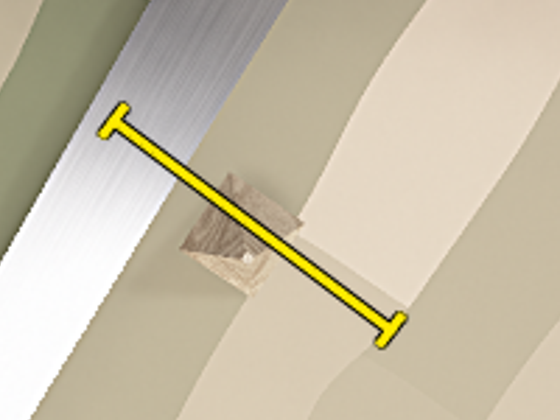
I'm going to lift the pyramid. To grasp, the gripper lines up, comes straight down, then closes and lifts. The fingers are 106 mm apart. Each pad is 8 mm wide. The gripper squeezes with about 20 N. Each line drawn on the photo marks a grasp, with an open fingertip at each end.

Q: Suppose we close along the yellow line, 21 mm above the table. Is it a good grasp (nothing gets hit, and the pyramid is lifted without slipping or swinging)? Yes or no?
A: Yes
